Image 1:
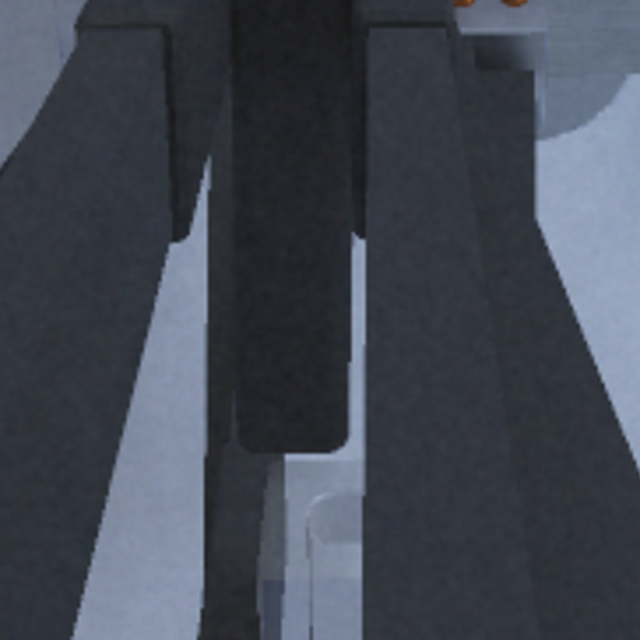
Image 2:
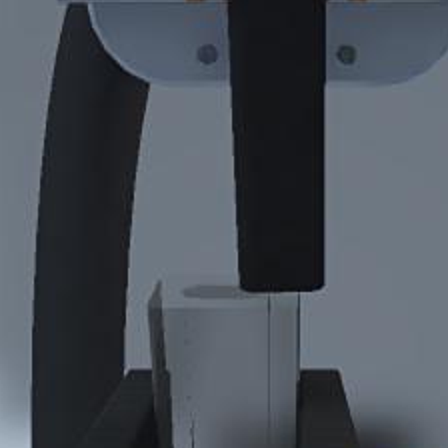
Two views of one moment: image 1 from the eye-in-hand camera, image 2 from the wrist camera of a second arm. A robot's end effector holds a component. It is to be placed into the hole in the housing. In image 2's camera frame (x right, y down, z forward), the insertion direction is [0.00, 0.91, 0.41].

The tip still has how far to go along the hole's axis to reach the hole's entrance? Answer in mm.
2 mm

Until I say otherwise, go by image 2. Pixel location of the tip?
(282, 287)

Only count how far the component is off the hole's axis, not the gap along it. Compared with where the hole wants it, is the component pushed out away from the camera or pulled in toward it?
Pulled in

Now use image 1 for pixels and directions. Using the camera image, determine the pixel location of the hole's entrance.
(371, 515)

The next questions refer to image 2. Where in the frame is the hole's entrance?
(226, 290)

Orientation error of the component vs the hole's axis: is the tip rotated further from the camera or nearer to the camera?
Nearer

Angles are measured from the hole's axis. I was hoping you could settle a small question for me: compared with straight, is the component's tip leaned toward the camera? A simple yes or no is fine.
Yes

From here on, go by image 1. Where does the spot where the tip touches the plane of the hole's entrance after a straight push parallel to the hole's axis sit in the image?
(293, 460)

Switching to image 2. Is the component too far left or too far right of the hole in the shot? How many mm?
Right, 6 mm

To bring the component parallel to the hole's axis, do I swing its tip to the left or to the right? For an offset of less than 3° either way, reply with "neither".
neither

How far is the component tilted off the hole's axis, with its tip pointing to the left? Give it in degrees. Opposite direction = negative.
-1

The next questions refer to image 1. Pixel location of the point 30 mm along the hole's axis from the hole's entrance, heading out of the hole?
(369, 184)

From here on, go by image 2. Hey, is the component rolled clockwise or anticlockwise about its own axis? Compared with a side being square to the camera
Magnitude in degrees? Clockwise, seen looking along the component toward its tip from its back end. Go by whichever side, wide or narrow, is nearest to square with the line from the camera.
0°

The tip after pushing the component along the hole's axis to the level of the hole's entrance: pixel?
(282, 308)

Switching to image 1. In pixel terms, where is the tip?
(293, 436)

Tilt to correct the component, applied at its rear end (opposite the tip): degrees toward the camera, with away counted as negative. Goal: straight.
-2°

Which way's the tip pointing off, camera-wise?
Away from the camera.

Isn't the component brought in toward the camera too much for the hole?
No

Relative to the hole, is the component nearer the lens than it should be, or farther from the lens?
Farther
